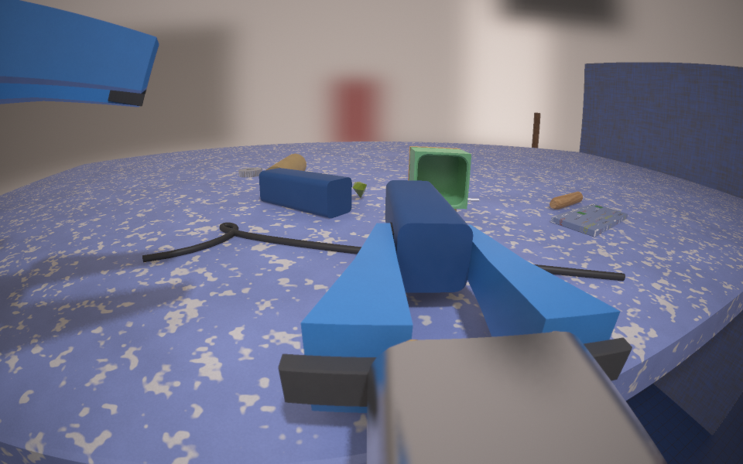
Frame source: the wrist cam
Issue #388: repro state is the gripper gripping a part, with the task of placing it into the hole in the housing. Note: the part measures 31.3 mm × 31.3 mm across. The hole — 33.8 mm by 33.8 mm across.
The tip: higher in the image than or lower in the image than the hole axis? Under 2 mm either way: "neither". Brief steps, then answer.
Tip at (409, 203), hole at (442, 180)
Gap along the axis ≈ 6.4 mm
Pushed straight in, it lands at (408, 201)
Its miss has a component of 20.9 px toward the bottom of the picture
Scale that way ≈ 1.44 px/mm
Offset = 20.9 / 1.44 = 14.5 mm
Answer: Lower
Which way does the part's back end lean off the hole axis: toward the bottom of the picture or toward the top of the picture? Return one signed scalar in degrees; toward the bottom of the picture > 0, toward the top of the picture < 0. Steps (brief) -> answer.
Tip at (409, 203)
50 mm back along its center line: (419, 227)
If it were straight, that would be at (418, 227)
The difference has a component of 0.3 px toward the top of the picture
At about 1.81 px/mm, that's 0.3 / 1.81 = 0.2 mm
Its back end leans asin(0.2 / 50) = 0° that way
Answer: 0
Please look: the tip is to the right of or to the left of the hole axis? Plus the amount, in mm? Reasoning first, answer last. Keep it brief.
Tip at (409, 203), hole at (442, 180)
Gap along the axis ≈ 6.4 mm
Pushed straight in, it lands at (408, 201)
Its miss has a component of 33.2 px to the left
Scale that way ≈ 1.46 px/mm
Offset = 33.2 / 1.46 = 22.7 mm
Answer: 22.7 mm left
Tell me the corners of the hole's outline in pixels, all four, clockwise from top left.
(418, 154), (467, 157), (464, 205), (416, 204)
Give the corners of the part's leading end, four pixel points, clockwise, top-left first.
(386, 179), (433, 181), (430, 226), (384, 225)
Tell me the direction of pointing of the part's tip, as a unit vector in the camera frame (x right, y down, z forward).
[-0.01, -0.33, 0.94]
